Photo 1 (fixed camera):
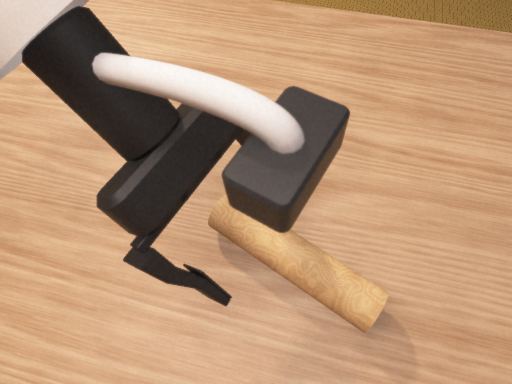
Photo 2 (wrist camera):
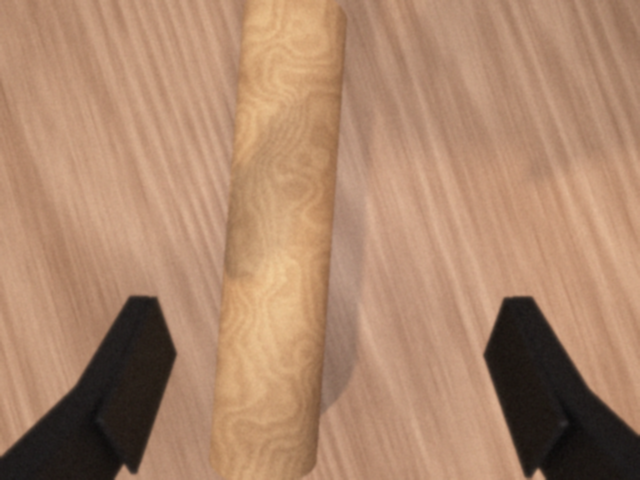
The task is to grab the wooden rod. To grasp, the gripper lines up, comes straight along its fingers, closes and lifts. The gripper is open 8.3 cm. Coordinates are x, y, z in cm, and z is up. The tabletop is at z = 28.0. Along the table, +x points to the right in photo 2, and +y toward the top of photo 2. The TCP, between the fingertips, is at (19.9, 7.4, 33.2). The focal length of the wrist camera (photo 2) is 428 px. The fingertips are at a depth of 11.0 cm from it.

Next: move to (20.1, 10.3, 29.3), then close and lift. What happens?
It's held firmly, and lifts cleanly.

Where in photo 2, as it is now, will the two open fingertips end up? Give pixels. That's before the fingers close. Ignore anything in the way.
(218, 223) and (455, 222)

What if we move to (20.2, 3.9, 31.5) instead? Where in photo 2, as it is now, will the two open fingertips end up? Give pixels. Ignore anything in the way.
(201, 433) and (483, 436)

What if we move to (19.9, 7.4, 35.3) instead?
(130, 343) and (530, 344)

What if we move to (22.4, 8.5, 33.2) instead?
(266, 283) and (592, 283)

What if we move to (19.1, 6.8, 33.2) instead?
(139, 346) and (463, 348)

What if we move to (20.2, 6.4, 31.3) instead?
(201, 347) and (477, 348)

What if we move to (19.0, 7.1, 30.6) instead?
(173, 319) and (433, 320)
